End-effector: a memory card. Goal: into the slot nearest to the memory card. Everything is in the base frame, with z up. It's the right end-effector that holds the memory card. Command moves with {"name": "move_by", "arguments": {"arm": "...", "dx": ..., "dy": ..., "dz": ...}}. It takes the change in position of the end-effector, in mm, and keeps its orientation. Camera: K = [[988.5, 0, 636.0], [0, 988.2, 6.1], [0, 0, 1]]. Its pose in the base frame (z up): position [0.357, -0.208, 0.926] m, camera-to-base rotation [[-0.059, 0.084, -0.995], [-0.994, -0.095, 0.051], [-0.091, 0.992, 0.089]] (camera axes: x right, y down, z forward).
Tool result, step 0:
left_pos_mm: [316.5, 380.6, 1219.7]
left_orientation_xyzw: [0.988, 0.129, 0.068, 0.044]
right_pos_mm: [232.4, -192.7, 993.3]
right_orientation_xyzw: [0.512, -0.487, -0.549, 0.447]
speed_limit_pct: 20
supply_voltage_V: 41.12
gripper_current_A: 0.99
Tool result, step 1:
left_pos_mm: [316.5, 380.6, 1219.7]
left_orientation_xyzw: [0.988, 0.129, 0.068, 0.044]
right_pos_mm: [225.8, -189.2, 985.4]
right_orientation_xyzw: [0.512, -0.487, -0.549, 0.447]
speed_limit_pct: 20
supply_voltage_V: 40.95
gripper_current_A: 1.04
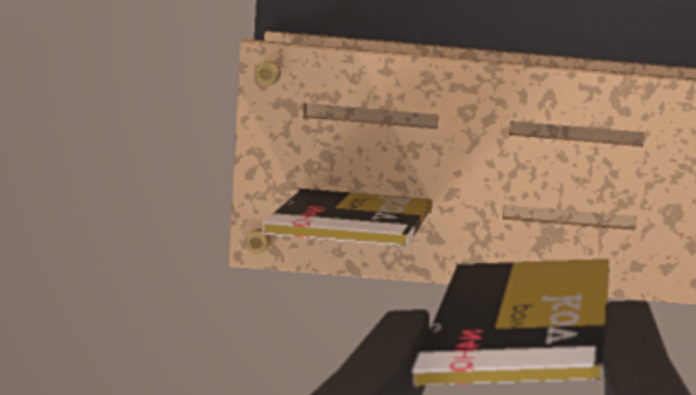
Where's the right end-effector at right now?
[225.8, -189.2, 985.4]
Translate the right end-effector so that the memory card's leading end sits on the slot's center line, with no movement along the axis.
{"name": "move_by", "arguments": {"arm": "right", "dx": -0.3, "dy": -4.3, "dz": 0.1}}
